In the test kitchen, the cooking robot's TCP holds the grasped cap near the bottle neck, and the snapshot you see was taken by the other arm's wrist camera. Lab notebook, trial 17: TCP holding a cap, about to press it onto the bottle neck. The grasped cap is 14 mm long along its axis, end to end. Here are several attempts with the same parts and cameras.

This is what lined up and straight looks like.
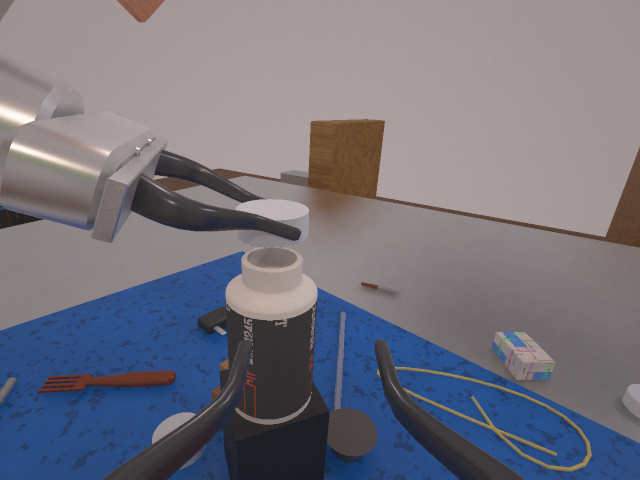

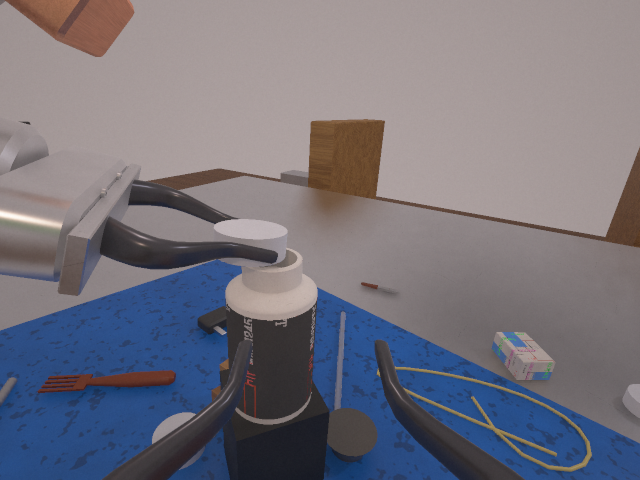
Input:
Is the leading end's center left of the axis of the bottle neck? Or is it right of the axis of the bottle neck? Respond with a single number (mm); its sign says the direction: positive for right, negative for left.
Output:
-12
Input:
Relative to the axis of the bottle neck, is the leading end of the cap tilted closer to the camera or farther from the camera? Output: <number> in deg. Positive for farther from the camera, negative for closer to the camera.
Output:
-4
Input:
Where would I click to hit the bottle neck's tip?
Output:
(272, 257)

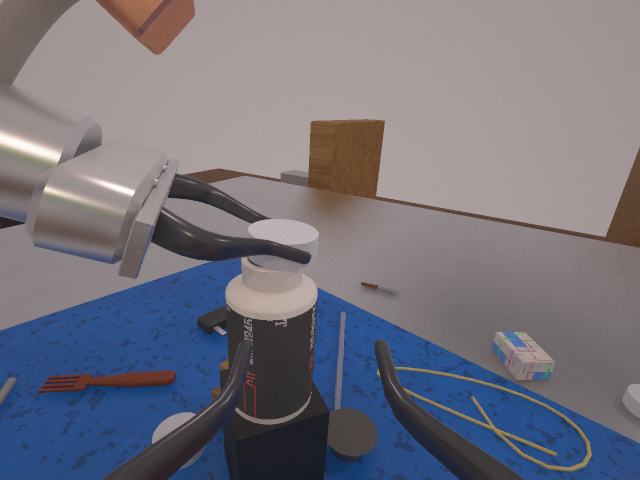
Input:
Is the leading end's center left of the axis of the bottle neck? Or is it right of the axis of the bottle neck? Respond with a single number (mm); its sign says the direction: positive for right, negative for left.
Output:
+5
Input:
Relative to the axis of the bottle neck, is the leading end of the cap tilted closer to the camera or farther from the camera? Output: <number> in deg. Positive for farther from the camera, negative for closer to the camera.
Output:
+1
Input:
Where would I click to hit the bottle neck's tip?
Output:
(272, 257)

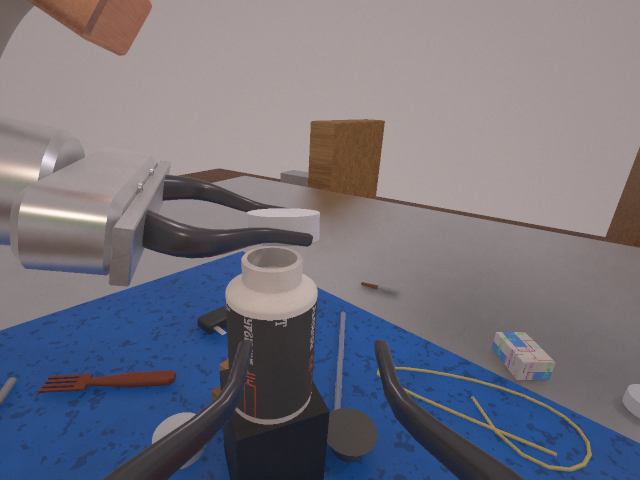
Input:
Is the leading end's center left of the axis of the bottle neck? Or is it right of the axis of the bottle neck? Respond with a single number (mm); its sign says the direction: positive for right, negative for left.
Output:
+6
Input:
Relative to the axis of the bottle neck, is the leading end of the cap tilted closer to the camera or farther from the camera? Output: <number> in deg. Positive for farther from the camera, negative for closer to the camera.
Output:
-10
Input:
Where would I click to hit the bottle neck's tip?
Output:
(272, 257)

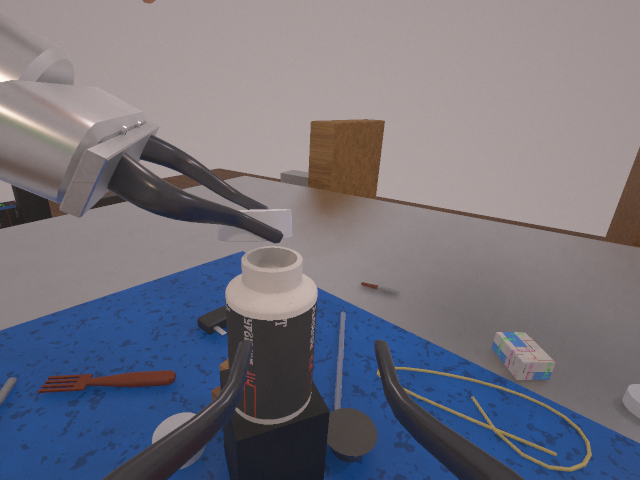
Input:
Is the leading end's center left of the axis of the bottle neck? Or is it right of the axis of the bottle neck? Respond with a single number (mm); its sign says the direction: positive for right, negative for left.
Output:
-9
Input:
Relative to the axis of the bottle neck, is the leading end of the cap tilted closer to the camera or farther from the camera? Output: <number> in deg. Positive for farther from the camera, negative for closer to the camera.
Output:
-15
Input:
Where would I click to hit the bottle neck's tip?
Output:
(272, 257)

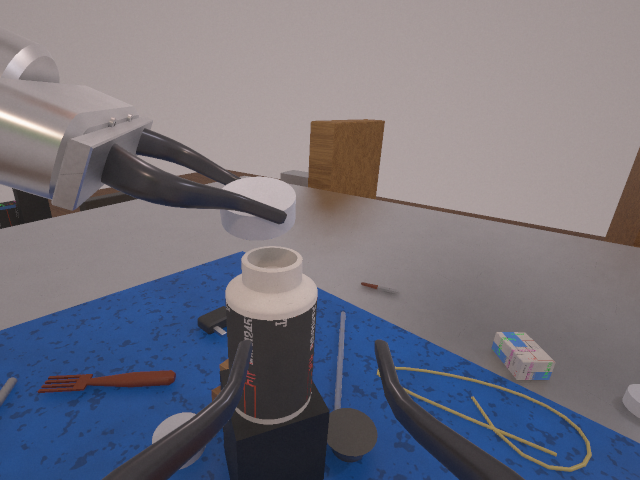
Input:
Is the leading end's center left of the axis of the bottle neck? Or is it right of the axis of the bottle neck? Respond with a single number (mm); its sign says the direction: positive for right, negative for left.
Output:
-7
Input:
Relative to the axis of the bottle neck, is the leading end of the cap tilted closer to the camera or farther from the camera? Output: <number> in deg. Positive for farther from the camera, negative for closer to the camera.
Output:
+16
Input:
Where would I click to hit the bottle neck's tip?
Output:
(272, 257)

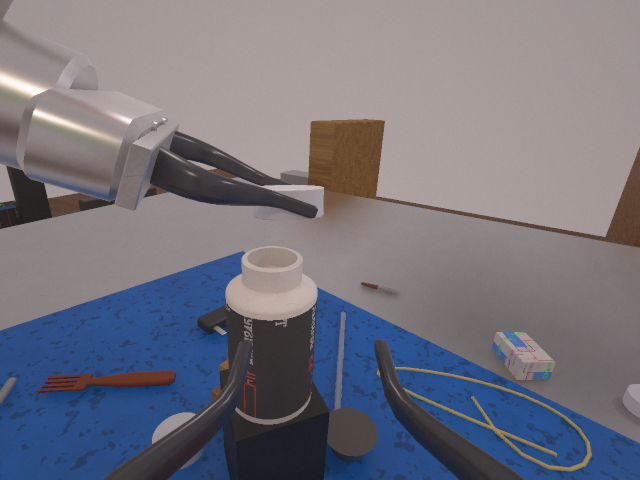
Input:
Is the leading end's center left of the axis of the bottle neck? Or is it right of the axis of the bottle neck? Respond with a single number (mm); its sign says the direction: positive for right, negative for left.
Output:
+8
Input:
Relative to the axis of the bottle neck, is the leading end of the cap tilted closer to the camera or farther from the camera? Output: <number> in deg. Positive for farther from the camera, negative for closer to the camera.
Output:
-9
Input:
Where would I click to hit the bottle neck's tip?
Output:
(272, 257)
